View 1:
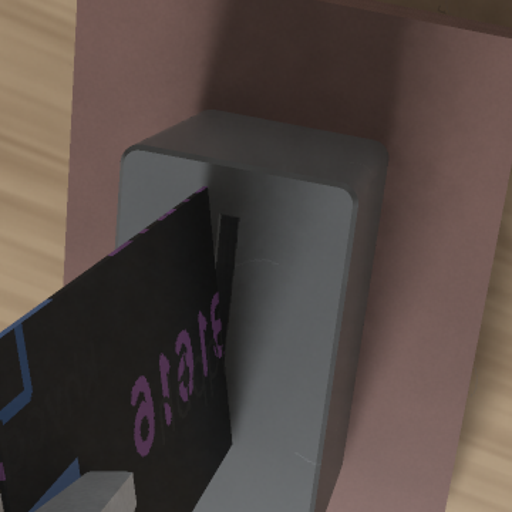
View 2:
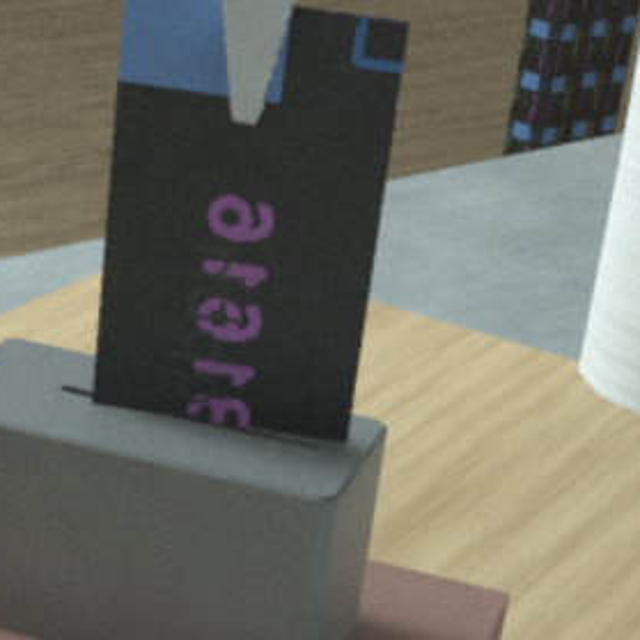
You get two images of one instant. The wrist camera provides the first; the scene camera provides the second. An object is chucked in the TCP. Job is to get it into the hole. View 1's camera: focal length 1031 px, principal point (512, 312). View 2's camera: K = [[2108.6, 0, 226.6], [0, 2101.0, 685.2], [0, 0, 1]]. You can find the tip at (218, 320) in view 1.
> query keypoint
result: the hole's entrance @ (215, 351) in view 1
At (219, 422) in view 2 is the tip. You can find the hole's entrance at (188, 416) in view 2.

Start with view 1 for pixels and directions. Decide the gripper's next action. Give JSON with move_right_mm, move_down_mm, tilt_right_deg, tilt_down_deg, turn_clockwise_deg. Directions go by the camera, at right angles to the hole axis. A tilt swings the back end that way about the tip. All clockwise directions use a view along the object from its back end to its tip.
{"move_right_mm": -1.3, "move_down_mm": 6.7, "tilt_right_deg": 0, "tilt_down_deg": 0, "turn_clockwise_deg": 11}

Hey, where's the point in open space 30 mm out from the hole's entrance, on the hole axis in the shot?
(166, 415)

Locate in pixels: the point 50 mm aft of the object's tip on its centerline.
(126, 431)

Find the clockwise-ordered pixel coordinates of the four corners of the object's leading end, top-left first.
(204, 193), (208, 193), (232, 438), (227, 437)

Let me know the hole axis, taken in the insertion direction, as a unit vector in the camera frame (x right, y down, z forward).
[0.01, -0.33, 0.94]

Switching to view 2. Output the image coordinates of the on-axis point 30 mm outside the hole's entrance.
(203, 279)

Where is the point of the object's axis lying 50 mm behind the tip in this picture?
(245, 188)

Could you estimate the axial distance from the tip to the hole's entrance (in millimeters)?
0.2 mm

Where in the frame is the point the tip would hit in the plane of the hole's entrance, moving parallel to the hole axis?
(219, 423)

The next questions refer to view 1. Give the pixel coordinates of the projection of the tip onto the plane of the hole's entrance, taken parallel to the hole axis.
(218, 320)
